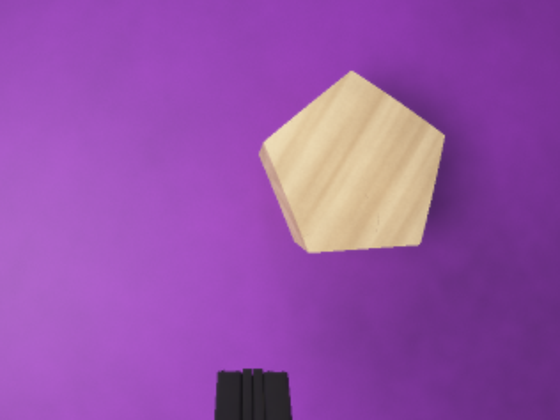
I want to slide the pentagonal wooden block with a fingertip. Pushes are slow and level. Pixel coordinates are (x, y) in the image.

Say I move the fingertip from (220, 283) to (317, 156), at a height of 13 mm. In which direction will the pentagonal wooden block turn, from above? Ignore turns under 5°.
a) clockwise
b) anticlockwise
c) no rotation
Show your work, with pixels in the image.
In the image, it goes mostly up.
The center of mass is at (347, 171). Projected to the push's height, it's at (342, 172).
The push's line passes left of the center of mass.
Pushing up, left of the center of mass, turns it clockwise.
Answer: a
